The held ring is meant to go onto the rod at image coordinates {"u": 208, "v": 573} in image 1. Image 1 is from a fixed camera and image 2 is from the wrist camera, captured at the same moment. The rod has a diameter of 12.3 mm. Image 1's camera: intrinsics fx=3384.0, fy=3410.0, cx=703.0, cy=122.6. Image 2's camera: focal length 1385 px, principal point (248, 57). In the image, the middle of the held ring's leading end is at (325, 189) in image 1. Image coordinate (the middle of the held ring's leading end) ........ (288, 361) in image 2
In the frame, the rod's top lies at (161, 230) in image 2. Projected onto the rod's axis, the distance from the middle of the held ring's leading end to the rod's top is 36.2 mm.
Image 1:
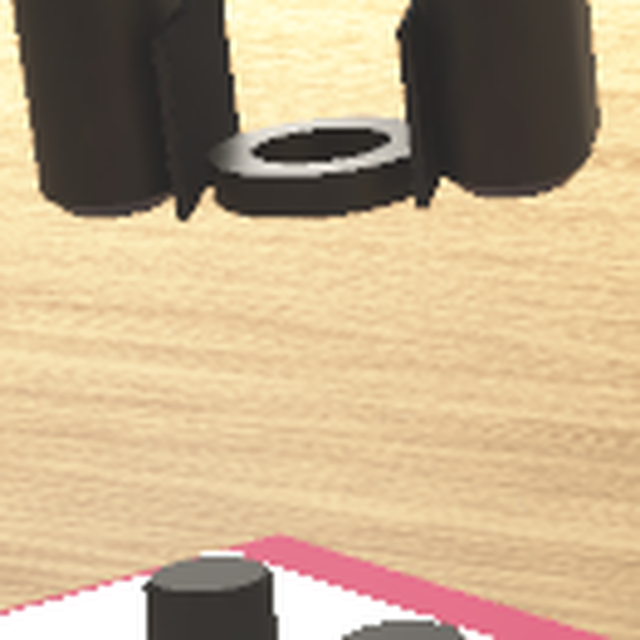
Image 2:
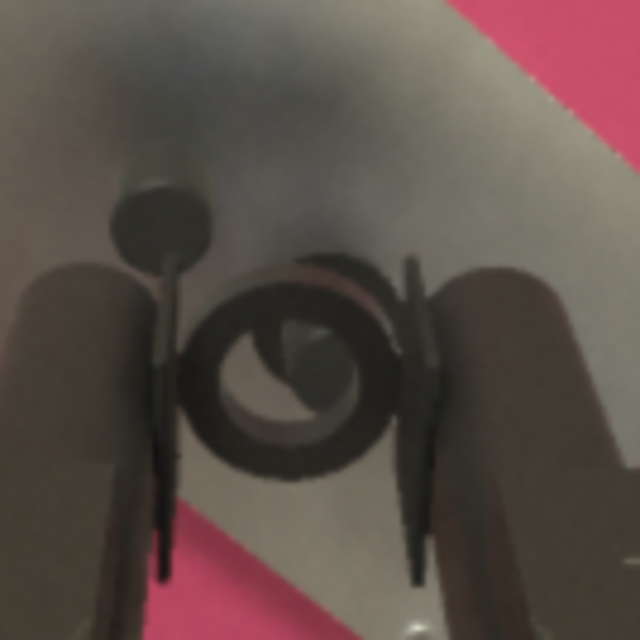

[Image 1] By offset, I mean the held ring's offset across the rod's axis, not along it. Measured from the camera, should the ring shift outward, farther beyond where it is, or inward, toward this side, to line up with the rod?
Outward

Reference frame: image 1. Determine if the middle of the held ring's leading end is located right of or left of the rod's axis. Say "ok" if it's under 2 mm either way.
right

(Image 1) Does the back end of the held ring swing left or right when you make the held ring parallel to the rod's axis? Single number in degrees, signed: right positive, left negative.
3

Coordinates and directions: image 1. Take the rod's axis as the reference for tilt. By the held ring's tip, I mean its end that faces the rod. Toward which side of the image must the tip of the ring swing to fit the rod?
Left

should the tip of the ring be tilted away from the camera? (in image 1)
no

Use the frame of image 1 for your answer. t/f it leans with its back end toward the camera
true
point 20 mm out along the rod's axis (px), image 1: (197, 363)
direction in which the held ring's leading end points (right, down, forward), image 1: [0.07, 0.97, 0.24]
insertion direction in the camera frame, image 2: [-0.04, -0.21, 0.98]
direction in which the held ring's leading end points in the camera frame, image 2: [0.00, -0.29, 0.96]
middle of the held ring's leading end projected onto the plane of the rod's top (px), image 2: (268, 231)
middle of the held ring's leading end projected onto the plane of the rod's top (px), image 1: (342, 574)
